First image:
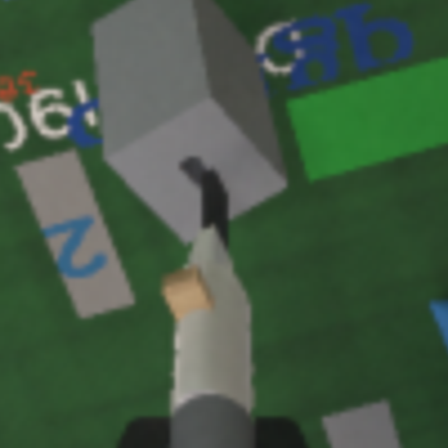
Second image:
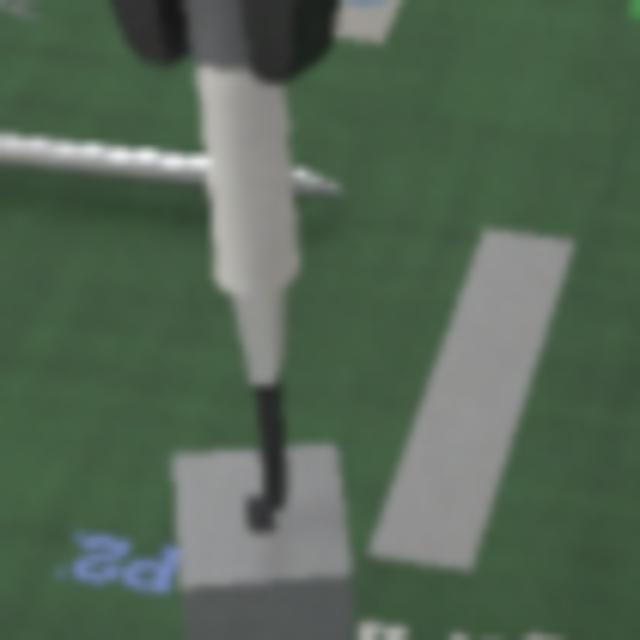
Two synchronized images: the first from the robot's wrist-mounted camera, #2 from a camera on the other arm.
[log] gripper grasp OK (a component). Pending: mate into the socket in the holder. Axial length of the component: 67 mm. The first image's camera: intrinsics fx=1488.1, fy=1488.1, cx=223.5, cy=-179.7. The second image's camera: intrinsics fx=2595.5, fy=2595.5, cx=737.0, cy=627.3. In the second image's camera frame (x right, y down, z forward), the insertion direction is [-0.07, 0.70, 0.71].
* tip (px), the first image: (215, 184)
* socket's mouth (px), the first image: (198, 172)
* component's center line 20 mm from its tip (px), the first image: (214, 288)
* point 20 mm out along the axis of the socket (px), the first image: (219, 302)
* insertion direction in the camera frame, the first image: [-0.13, -0.49, 0.86]
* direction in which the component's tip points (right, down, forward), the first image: [0.00, -0.31, 0.95]
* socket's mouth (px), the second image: (260, 513)
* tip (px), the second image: (277, 498)
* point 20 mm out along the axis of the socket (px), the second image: (246, 340)
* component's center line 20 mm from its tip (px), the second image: (260, 294)
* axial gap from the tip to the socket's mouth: 2.4 mm
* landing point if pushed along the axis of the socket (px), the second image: (279, 518)
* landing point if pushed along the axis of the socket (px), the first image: (212, 170)

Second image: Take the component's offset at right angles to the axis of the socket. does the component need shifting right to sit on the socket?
no

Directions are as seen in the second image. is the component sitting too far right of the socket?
yes

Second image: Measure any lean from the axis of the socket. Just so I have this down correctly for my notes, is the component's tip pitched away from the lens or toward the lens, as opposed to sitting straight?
Toward

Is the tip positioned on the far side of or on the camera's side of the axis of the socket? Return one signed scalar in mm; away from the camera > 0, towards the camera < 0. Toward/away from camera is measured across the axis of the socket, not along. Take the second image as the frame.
-0.8

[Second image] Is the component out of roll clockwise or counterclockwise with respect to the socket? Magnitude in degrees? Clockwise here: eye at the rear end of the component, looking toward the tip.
Unclear from this view: probably between 20.0 deg clockwise and 14.0 deg counterclockwise. I'd look again from closer, or from another side.

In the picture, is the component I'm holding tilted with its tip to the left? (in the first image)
No

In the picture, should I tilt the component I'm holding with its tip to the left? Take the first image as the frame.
Yes
